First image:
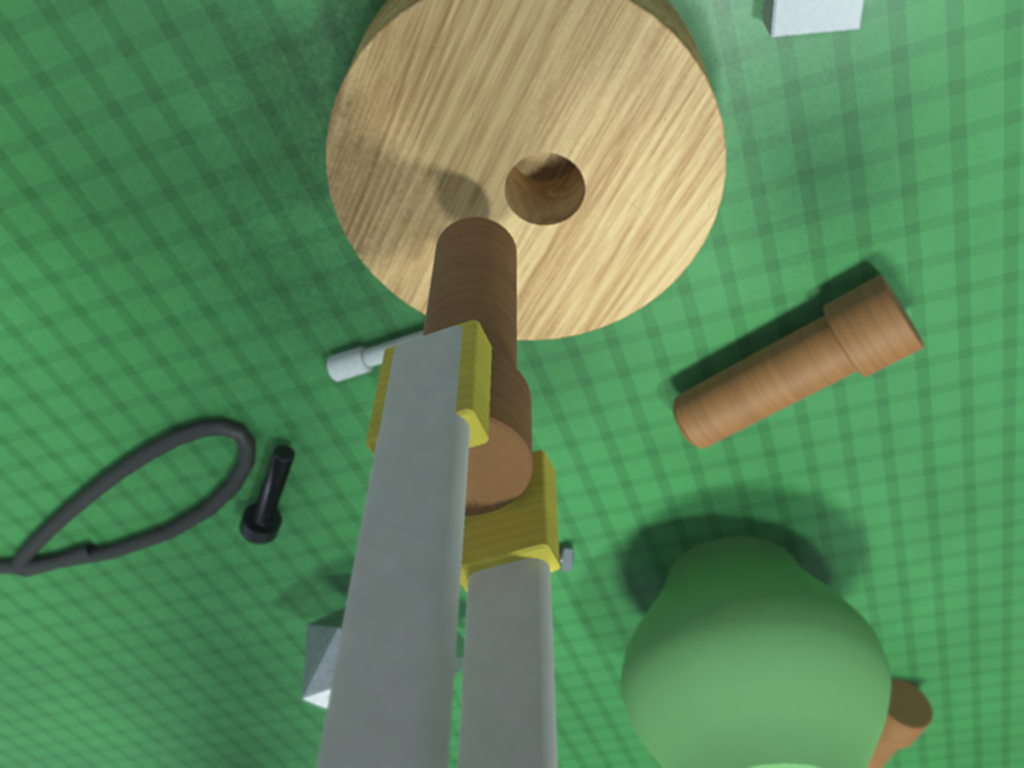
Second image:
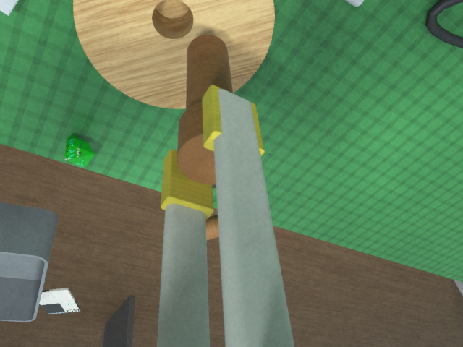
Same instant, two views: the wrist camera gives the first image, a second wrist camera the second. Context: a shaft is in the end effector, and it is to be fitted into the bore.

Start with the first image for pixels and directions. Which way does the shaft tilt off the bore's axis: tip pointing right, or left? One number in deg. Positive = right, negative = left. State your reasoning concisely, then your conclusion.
Tip at x=476, y=249
20 mm back along its center line: x=473, y=294
If it were straight, that would be at x=470, y=297
The difference has a component of 2.4 px right
At about 4.48 px/mm, that's 2.4 / 4.48 = 0.5 mm
Its rear end leans asin(0.5 / 20) = 1° that way, so its tip points left
Answer: -1
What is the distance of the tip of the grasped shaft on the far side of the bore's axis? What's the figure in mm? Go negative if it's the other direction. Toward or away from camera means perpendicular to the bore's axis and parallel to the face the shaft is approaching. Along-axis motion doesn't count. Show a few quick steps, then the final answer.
The first image: tip at x=476, y=249, bore at x=544, y=190
The second image: tip at x=207, y=51, bore at x=172, y=19
Let g be the gap along the axis, d the offset away from the first image's camera, and s the offset to the right in the first image
s ≈ -15.8 mm
In the first image it looks 14.0 mm out along the axis: 0.47 g + 0.88 d + 0.07 s = 14.0
In the second image it looks 14.0 mm out along the axis: 0.41 g - 0.57 d - 0.71 s = 14.0
Solving: g = 17.6 mm, d = 7.8 mm
Answer: 7.8
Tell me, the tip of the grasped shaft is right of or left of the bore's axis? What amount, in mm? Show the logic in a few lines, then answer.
Tip at x=476, y=249, bore at x=544, y=190
Gap along the axis ≈ 17.4 mm
Pushed straight in, it lands at x=480, y=213
Its miss has a component of 62.4 px left
Scale that way ≈ 3.95 px/mm
Offset = 62.4 / 3.95 = 15.8 mm
Answer: left, 15.8 mm
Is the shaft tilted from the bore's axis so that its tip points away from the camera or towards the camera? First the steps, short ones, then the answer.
If it were straight, the shaft would be seen about 32° from end-on
It's seen about 30° from end-on
Its rear end leans 32 - 30 = 2° towards the camera, so its tip points away from the camera
Answer: away
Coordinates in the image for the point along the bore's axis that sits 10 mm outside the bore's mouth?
x=544, y=210
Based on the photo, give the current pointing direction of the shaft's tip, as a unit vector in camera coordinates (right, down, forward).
[0.00, -0.62, 0.78]
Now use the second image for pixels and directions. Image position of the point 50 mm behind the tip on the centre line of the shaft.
x=210, y=115
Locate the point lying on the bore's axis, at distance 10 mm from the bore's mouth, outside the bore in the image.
x=173, y=29
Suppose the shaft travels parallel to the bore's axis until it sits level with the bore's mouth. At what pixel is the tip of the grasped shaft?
x=204, y=34
